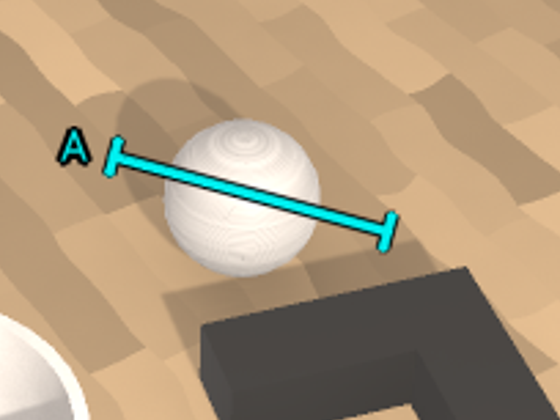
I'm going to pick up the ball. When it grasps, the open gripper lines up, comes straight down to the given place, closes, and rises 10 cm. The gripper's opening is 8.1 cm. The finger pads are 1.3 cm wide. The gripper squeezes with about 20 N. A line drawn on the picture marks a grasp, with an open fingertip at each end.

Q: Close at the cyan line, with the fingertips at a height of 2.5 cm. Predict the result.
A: It's held firmly, and lifts cleanly.
